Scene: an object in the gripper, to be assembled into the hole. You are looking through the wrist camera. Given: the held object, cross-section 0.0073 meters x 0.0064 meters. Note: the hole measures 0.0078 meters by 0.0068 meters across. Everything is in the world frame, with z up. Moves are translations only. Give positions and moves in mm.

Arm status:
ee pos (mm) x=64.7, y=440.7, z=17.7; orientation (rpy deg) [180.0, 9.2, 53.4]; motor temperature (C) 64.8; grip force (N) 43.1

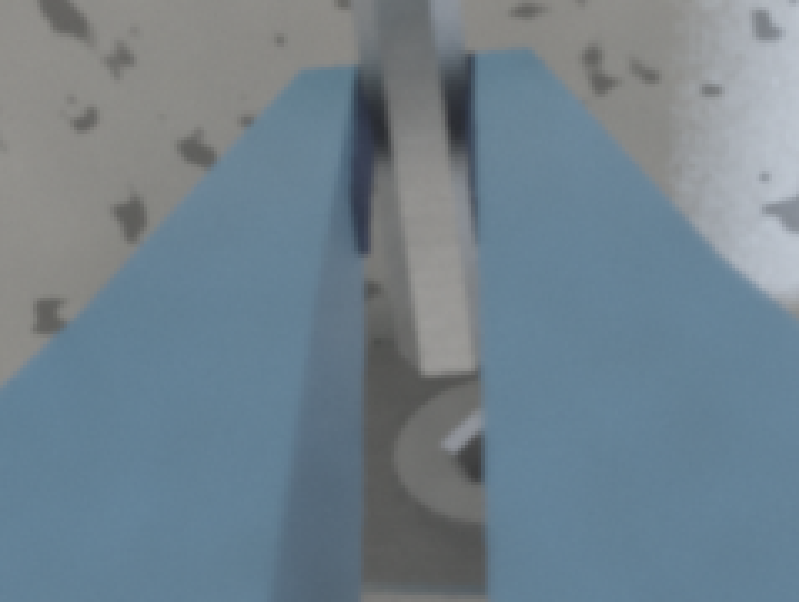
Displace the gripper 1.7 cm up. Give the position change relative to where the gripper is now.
x=0.0, y=0.0, z=17.0
